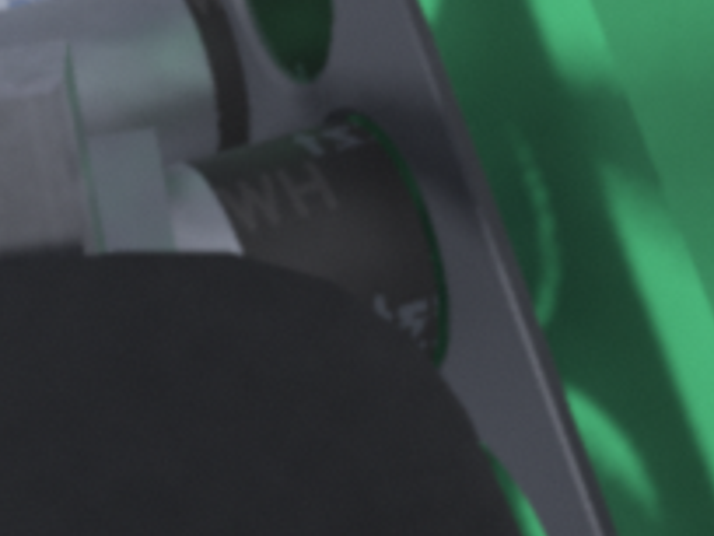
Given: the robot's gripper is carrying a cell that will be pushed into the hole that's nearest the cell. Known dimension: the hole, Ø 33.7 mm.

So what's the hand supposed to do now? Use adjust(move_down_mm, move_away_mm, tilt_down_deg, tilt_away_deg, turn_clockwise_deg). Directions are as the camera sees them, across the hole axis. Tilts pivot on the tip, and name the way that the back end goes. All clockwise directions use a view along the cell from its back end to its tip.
adjust(0.2, 0.2, 0, 0, 0)
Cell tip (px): [372, 249]
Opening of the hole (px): [374, 250]
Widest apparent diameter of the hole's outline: 272 px
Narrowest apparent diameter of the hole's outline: 107 px
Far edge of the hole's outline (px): [328, 264]
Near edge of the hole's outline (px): [430, 234]
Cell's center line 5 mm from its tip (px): [336, 260]
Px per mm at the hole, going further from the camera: 3.1
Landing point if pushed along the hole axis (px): [374, 249]
